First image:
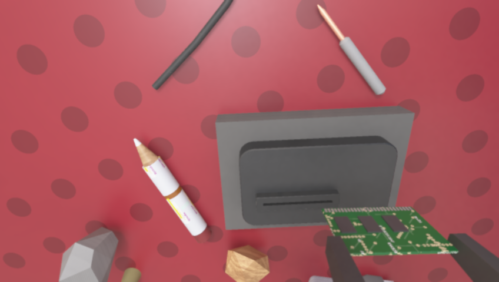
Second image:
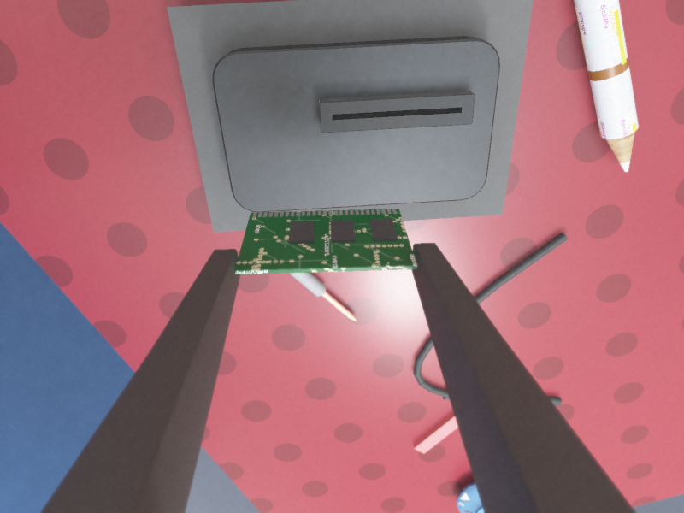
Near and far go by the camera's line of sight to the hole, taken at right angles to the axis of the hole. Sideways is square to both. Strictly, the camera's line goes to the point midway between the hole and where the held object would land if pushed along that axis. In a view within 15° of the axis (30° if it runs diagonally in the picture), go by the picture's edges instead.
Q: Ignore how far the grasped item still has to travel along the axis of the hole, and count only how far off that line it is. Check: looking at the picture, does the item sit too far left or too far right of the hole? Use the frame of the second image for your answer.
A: Too far left
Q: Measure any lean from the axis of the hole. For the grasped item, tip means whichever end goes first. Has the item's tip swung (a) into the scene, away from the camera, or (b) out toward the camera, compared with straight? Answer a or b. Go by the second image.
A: b
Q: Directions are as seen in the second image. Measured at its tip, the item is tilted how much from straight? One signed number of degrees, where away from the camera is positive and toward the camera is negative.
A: -3°
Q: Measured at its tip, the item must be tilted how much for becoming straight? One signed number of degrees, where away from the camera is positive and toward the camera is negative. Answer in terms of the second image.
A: +3°
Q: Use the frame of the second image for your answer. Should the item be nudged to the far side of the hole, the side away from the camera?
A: No
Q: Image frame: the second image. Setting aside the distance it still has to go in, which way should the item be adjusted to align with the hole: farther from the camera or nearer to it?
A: Nearer
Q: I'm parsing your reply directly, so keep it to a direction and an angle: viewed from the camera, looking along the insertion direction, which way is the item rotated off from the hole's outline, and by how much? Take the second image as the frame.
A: clockwise 2°
